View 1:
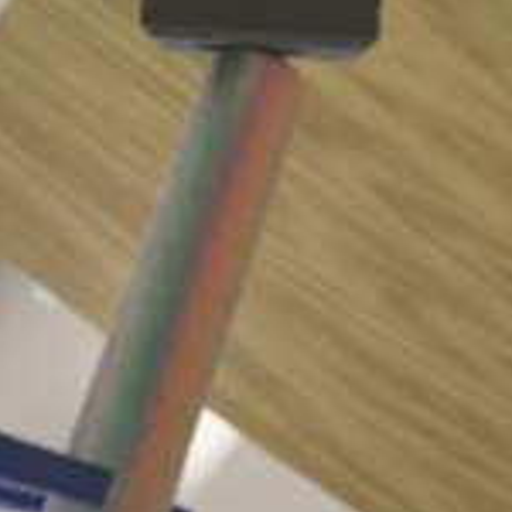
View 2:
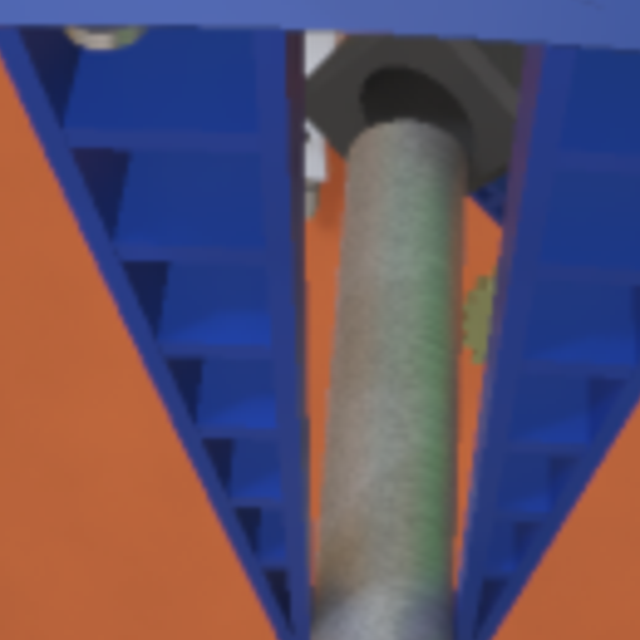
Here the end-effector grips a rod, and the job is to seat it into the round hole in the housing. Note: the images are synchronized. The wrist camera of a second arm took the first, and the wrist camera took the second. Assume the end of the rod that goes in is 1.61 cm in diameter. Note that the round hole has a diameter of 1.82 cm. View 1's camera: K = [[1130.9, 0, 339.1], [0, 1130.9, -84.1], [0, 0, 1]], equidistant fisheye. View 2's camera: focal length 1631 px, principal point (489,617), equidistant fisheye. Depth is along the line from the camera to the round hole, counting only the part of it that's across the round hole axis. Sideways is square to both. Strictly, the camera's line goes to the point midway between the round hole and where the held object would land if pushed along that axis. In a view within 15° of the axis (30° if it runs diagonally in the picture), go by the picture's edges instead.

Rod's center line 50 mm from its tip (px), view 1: (159,359)
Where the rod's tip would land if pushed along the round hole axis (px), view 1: (262,49)
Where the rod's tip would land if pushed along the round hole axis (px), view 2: (419,138)

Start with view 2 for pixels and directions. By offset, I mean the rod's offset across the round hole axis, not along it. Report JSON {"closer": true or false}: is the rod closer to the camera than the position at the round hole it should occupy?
{"closer": false}

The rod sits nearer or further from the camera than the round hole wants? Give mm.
Further, 2 mm.
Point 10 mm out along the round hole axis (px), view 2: (377,163)
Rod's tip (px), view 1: (261,68)
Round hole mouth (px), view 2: (416,121)

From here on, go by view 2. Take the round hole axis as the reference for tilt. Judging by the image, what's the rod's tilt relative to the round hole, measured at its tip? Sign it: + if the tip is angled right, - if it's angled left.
-27.2°

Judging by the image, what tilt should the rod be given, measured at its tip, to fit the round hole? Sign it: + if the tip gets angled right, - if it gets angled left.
27.2°
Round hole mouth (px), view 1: (249,50)
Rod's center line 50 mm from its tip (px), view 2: (390,461)
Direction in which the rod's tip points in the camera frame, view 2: [0.01, -0.89, 0.45]
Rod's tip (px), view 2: (408,151)
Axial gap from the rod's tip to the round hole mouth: 0.003 m

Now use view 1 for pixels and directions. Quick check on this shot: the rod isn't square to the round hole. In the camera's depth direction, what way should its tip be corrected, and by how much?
Toward the camera, 25.8°

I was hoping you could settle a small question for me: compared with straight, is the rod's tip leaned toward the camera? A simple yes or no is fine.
No
